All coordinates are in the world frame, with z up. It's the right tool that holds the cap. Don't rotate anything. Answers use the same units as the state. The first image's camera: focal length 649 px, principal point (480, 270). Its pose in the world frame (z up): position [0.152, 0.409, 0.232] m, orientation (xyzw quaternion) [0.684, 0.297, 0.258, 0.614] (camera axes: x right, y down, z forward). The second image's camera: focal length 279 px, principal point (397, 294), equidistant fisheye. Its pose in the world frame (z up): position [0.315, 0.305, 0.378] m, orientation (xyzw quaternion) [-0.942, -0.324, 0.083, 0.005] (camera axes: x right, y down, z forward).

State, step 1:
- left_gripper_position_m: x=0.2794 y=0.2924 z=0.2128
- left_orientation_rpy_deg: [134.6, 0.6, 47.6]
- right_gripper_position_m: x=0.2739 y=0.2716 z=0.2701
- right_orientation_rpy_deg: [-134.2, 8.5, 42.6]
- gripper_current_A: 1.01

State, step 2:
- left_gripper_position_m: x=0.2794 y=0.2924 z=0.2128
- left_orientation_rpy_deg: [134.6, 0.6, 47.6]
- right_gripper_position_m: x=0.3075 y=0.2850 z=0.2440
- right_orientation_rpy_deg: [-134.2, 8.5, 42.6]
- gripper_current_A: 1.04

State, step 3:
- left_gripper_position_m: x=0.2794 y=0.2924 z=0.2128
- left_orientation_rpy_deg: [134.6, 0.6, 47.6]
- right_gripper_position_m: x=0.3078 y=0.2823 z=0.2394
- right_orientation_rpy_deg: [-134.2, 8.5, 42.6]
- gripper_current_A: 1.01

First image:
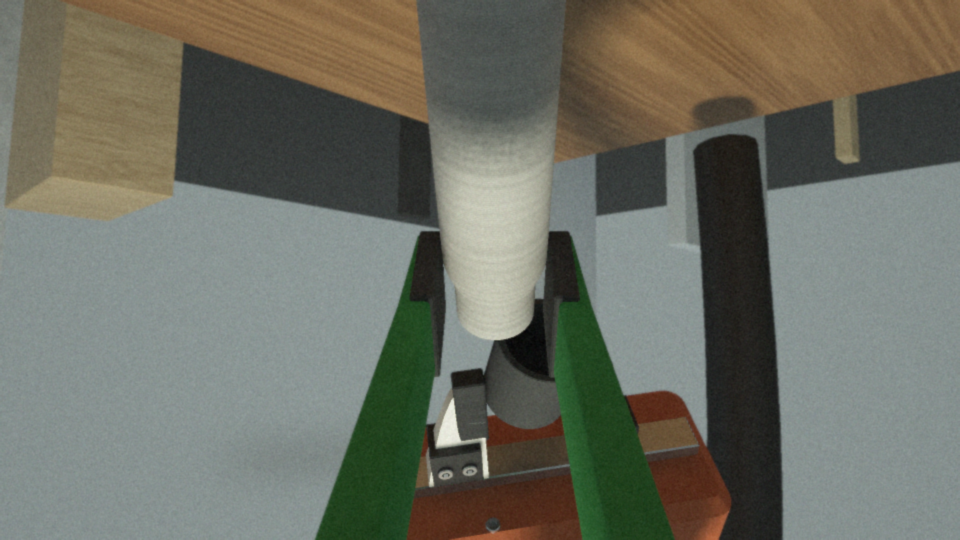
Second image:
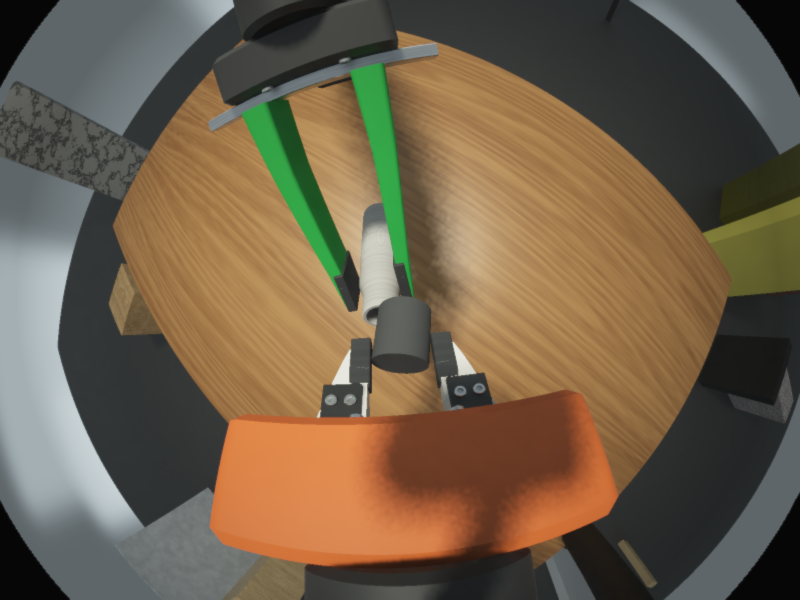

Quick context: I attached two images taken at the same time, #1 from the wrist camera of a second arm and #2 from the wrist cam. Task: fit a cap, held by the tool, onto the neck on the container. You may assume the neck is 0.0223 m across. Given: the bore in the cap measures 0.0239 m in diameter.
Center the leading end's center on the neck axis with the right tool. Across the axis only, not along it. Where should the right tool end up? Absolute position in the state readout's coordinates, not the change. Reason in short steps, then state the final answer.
Now at x=0.3078 y=0.2823 z=0.2394
Move by x=-0.0066 y=-0.0136 z=-0.0056
x: 0.3078 - 0.0066 = 0.3012
y: 0.2823 - 0.0136 = 0.2687
z: 0.2394 - 0.0056 = 0.2338
Answer: x=0.3012 y=0.2687 z=0.2338
